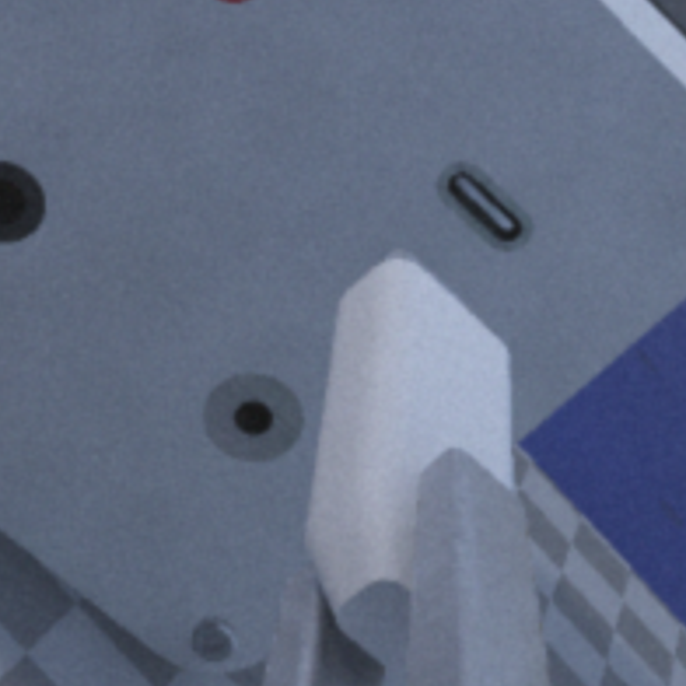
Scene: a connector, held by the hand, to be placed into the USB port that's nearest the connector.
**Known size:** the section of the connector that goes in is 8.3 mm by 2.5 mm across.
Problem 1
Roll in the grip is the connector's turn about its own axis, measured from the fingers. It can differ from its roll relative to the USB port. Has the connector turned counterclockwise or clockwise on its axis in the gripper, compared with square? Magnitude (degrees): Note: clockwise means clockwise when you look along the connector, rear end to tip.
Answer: 0°
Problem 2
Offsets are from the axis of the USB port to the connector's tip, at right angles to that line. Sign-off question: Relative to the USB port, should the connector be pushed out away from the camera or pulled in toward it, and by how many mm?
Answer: Out away from the camera, 4.3 mm
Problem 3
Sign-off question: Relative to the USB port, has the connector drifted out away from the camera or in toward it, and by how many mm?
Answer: In toward the camera, 4.3 mm
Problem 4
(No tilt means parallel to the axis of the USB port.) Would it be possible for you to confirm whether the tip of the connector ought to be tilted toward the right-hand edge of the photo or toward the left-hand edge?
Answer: It ought to be tilted toward the left-hand edge.
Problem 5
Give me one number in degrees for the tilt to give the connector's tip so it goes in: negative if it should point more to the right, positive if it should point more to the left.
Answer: +2°
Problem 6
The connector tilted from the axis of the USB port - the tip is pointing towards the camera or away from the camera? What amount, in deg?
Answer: towards, 3°
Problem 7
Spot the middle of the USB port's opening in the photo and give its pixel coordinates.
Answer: [484, 207]
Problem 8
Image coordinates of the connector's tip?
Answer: [427, 287]
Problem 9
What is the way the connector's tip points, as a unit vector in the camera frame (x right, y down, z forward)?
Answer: [0.02, -0.43, 0.90]
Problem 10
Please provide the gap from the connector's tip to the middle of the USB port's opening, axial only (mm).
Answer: 25.9 mm
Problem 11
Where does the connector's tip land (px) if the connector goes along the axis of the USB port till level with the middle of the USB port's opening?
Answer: [425, 165]
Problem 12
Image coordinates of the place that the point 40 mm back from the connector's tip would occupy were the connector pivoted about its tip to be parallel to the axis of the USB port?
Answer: [431, 584]
